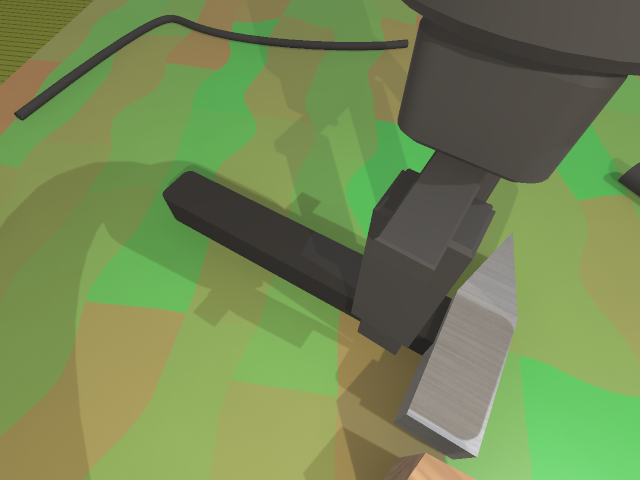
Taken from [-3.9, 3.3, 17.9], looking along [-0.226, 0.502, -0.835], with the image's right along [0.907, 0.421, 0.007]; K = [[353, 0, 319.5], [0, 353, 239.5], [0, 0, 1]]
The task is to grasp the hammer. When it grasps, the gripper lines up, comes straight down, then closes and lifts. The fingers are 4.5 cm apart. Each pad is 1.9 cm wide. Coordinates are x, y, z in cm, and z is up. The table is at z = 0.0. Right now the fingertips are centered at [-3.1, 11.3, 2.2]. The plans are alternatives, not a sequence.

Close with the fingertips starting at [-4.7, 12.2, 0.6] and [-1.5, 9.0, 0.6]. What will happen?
A finger hits the hammer on the way in.

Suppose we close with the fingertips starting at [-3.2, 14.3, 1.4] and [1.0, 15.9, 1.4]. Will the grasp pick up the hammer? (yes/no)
no
